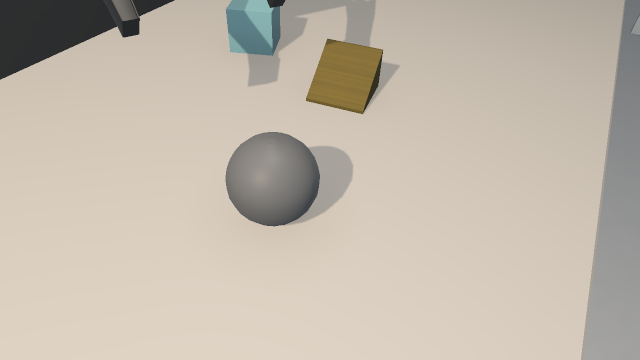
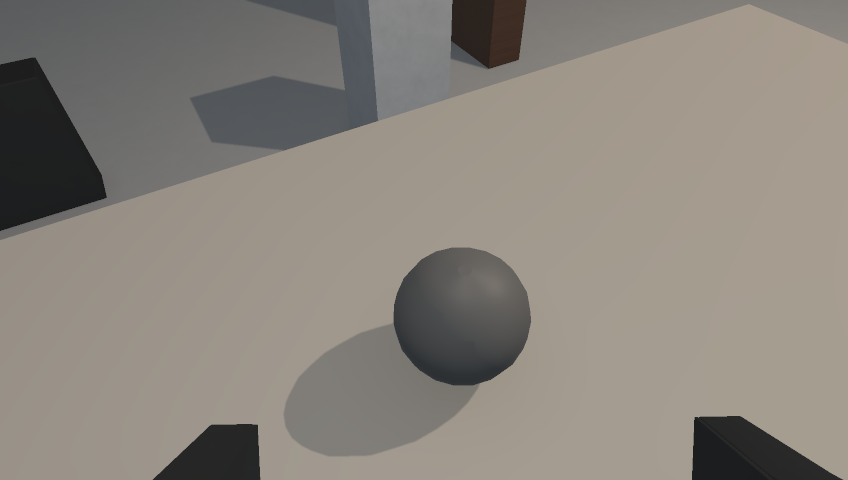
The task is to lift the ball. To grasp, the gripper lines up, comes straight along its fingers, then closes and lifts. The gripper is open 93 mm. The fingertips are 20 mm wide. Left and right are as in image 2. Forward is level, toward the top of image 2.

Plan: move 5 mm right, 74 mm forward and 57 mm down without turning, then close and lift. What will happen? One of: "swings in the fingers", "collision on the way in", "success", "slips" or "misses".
slips
